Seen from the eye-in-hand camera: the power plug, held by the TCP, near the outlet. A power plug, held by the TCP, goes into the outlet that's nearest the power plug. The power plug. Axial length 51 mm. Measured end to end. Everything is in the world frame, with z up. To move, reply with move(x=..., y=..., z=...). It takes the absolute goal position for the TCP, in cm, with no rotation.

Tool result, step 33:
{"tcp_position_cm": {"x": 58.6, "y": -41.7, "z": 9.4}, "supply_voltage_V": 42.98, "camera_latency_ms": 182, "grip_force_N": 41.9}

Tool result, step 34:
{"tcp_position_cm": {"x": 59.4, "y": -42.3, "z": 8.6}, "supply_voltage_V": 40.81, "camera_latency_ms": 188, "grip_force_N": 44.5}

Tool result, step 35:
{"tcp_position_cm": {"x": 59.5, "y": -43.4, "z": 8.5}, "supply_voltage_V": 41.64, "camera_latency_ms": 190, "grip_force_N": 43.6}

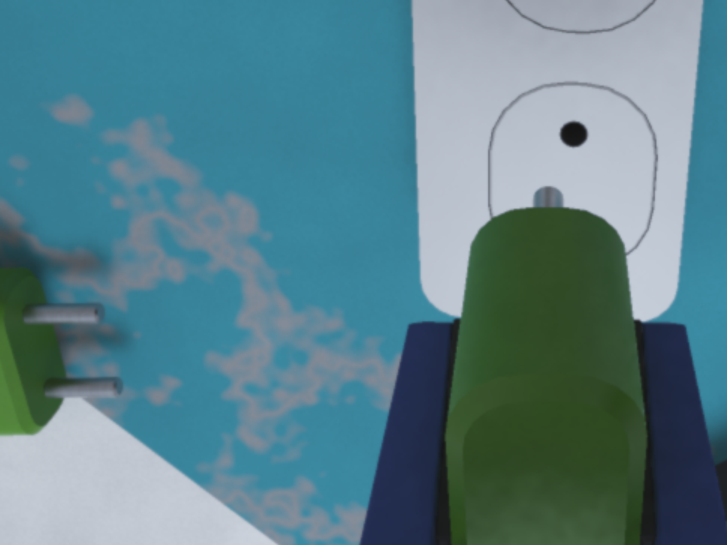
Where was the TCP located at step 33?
{"x": 58.6, "y": -41.7, "z": 9.4}
